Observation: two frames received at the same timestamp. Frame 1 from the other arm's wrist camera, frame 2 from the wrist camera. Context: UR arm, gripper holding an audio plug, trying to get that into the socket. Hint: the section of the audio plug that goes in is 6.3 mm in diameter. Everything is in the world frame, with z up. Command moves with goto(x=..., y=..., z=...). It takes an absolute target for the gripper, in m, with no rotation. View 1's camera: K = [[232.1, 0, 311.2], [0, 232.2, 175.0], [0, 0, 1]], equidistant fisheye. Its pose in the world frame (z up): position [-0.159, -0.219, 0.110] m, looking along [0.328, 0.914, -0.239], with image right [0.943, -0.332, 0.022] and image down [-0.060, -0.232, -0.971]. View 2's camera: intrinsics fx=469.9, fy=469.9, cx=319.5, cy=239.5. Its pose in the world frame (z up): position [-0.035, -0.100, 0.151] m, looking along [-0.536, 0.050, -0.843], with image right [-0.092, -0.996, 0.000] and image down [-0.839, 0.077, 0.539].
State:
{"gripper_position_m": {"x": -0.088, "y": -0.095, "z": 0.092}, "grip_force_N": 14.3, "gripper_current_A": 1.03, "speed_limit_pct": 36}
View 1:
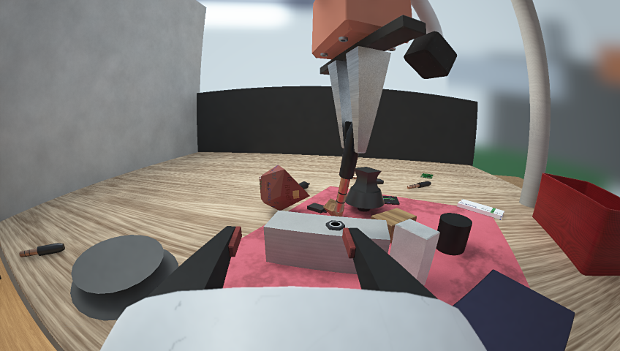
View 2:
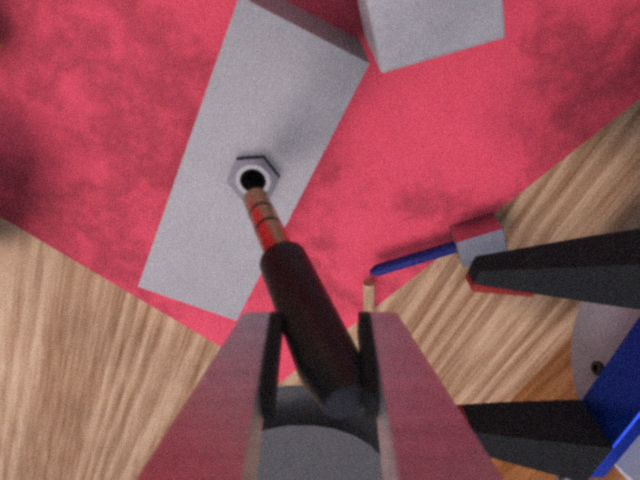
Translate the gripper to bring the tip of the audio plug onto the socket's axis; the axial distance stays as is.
goto(x=-0.089, y=-0.093, z=0.092)
